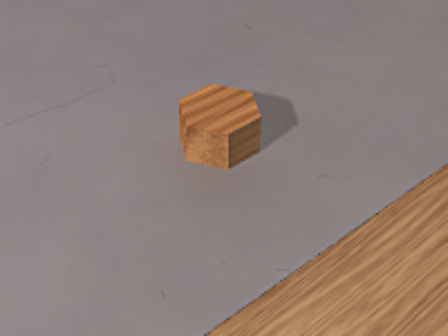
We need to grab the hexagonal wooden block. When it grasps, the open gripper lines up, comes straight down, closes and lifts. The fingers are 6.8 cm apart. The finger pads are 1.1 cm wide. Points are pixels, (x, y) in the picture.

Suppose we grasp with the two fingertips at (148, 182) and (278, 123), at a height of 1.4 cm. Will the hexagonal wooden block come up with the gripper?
No
